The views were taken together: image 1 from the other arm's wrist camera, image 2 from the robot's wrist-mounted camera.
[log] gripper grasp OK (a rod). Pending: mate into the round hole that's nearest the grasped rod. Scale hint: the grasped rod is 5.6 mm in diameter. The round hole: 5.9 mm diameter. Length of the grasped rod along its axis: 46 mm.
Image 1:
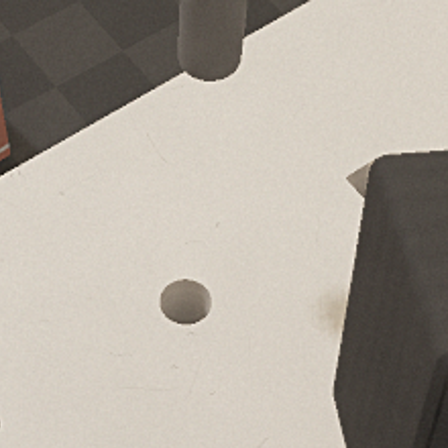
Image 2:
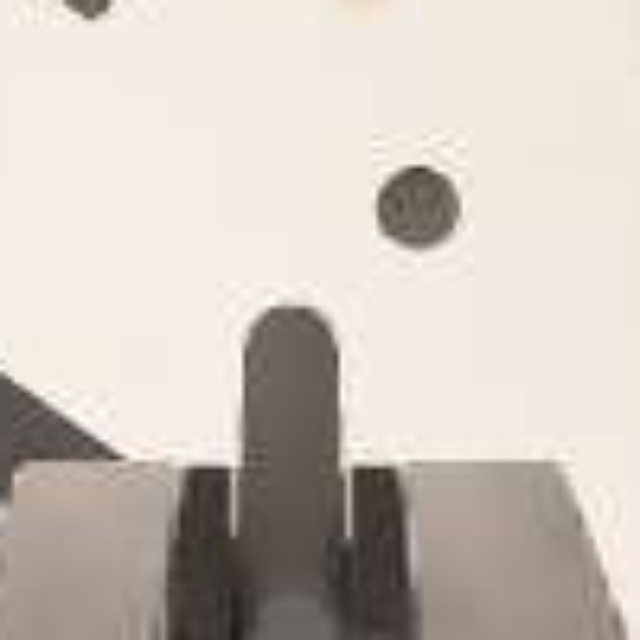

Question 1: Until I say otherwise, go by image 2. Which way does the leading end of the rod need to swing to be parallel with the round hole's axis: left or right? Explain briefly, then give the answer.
Leading end at [291, 344]
30 mm back along its center line: [291, 518]
If it were straight, that would be at [272, 517]
The difference has a component of 18.4 px right
At about 19.64 px/mm, that's 18.4 / 19.64 = 0.9 mm
Its rear end leans asin(0.9 / 30) = 2° that way, so its leading end points left
So: right
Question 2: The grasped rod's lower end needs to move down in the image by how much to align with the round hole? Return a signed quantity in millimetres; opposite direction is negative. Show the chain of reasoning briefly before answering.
Leading end at [291, 344], round hole at [418, 208]
Gap along the axis ≈ 27.2 mm
Pushed straight in, it lands at [303, 228]
Its miss has a component of 21.1 px down in the image
Scale that way ≈ 14.19 px/mm
Offset = 21.1 / 14.19 = 1.5 mm
So: -1.5
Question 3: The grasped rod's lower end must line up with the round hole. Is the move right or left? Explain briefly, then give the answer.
Leading end at [291, 344], round hole at [418, 208]
Gap along the axis ≈ 27.2 mm
Pushed straight in, it lands at [303, 228]
Its miss has a component of 114.6 px left
Scale that way ≈ 14.63 px/mm
Offset = 114.6 / 14.63 = 7.8 mm
So: right
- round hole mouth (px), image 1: [185, 301]
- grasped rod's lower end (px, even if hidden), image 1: [209, 62]
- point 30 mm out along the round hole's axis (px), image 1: [200, 110]
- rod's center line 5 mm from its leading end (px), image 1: [212, 18]
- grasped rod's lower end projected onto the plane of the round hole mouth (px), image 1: [194, 242]
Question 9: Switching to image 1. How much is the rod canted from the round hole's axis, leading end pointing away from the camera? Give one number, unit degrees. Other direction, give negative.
2
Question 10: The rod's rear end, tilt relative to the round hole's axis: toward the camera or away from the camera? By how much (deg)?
toward, 2 degrees
